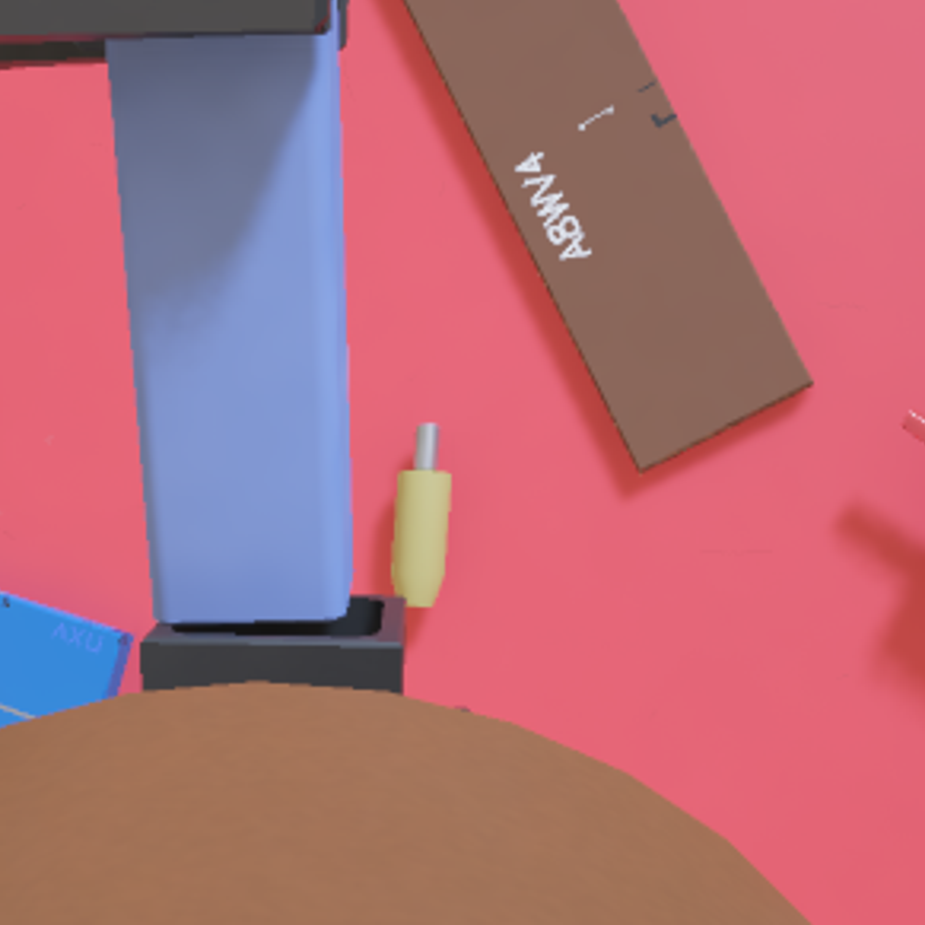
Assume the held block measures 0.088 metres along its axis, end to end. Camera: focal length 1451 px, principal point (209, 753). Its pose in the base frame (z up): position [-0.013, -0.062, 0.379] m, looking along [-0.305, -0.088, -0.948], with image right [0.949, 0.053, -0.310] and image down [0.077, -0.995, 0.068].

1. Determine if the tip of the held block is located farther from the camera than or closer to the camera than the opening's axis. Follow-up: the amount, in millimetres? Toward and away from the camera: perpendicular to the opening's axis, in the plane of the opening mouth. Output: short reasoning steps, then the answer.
Tip at (257, 596), opening at (282, 615)
Gap along the axis ≈ 1.3 mm
Pushed straight in, it lands at (257, 609)
Its miss has a component of 5.6 px farther from the camera
Scale that way ≈ 1.95 px/mm
Offset = 5.6 / 1.95 = 2.9 mm
Final answer: Farther, 2.9 mm

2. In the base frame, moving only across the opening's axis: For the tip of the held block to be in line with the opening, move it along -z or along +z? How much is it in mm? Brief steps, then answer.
Move right ≈ 2.4 mm, along [0.96, 0.06, -0.27]
Move farther from the camera ≈ -2.9 mm, along [-0.28, 0.20, -0.94]
z: 2.4 × -0.27 + -2.9 × -0.94 = 2.1 mm
Final answer: +z, 2.1 mm

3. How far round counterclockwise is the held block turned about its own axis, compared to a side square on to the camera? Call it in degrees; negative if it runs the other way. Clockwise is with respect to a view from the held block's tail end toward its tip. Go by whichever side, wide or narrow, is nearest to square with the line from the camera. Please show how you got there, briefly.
Across its tip, its midline runs from (166, 598) to (350, 594)
Square to the camera, that would run from (164, 601) to (350, 591)
So it's rolled about 7° clockwise
Final answer: -7

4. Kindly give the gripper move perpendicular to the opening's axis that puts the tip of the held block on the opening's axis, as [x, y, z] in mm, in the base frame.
[3.1, -0.4, 2.1]

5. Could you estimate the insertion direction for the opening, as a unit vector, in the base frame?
[0.00, -0.98, -0.21]

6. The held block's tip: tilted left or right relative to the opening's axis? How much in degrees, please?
Right, 3°

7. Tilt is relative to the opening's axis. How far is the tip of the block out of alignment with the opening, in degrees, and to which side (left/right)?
3 degrees, right

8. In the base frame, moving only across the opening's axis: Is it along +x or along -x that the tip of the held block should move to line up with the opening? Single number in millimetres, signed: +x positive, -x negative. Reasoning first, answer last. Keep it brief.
Move right ≈ 2.4 mm, along [0.96, 0.06, -0.27]
Move farther from the camera ≈ -2.9 mm, along [-0.28, 0.20, -0.94]
x: 2.4 × 0.96 + -2.9 × -0.28 = 3.1 mm
Final answer: 3.1

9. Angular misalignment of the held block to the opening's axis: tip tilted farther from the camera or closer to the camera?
Farther

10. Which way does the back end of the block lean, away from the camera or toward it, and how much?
Toward the camera, 6 degrees.
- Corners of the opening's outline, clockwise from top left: (198, 595), (385, 598), (379, 637), (166, 633)
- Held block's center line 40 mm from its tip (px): (233, 158)
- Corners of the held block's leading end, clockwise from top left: (180, 574), (354, 569), (345, 622), (149, 626)
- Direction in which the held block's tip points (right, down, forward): [0.06, 0.92, 0.38]
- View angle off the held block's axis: 74°
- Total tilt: 6°
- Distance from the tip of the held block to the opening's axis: 3.8 mm
